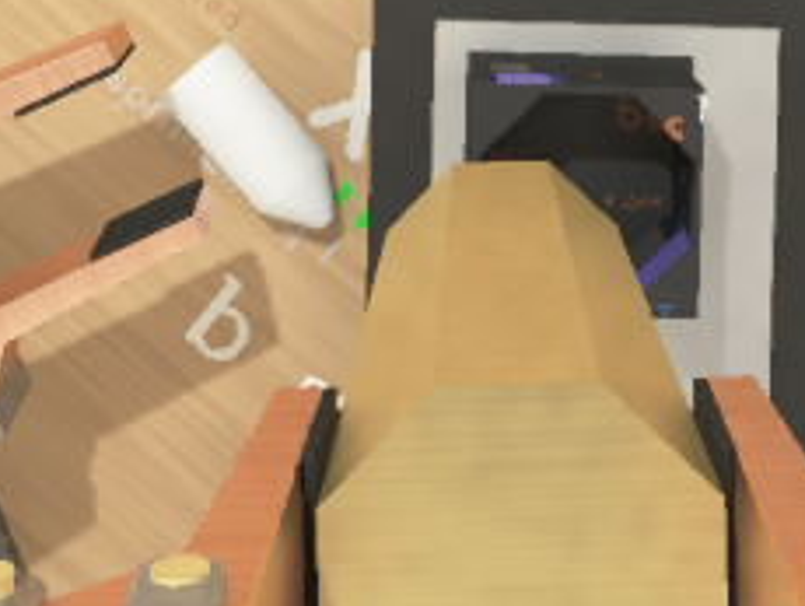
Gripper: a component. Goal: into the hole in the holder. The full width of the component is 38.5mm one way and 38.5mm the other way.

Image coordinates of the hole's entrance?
(585, 201)
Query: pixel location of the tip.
(502, 275)
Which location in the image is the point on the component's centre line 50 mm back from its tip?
(508, 363)
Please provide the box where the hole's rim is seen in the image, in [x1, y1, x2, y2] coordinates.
[479, 94, 692, 307]
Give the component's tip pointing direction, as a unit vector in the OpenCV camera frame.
[-0.01, -0.03, 1.00]
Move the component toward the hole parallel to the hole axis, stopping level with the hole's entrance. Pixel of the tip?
(502, 226)
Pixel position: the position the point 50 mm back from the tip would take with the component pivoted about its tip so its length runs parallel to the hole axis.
(503, 363)
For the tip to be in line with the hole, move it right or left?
Right
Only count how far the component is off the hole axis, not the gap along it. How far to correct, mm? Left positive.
-16.0 mm
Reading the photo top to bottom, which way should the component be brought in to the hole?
Toward the top
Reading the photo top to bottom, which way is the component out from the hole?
Toward the bottom
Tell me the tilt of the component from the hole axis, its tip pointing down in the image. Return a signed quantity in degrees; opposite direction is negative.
0
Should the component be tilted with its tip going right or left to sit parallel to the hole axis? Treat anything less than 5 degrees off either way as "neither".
neither
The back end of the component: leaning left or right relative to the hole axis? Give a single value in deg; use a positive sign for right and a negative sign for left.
1
